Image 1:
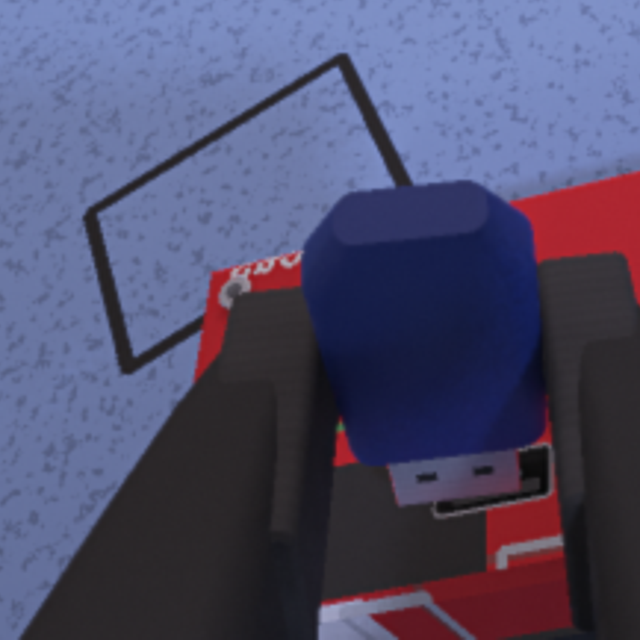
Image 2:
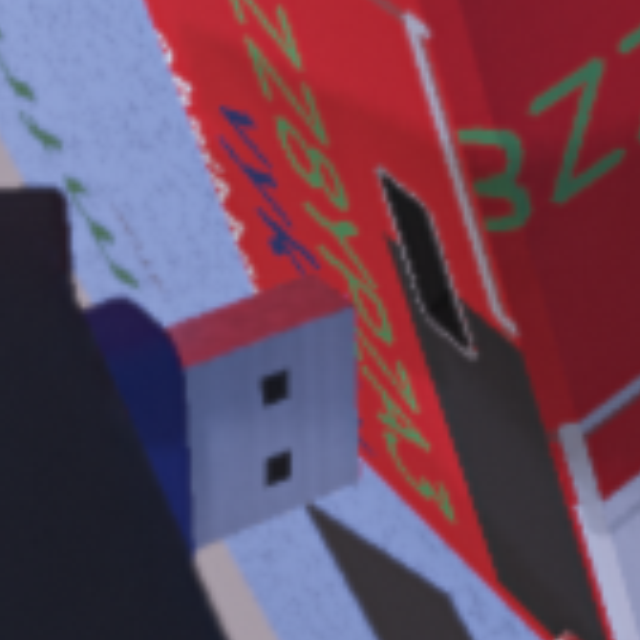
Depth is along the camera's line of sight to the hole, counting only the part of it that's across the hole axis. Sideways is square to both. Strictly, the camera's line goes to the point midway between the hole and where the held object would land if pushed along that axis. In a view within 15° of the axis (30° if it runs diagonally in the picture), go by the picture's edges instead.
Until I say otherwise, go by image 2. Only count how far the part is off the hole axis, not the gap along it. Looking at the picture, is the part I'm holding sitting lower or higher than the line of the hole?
lower

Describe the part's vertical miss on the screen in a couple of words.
Too far down

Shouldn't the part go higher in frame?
Yes

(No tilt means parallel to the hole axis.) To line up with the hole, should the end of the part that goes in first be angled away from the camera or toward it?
toward

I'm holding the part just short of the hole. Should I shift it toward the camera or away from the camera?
I should shift it away from the camera.

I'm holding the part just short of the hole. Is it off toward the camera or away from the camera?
It's off toward the camera.

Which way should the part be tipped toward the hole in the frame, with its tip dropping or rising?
rising

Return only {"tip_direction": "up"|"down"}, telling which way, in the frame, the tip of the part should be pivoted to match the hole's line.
{"tip_direction": "up"}

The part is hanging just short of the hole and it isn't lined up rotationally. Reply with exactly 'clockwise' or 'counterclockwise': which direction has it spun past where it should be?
counterclockwise

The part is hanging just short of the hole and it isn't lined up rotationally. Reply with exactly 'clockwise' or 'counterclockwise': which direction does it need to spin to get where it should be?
clockwise

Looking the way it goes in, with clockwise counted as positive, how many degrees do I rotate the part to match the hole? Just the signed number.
+4
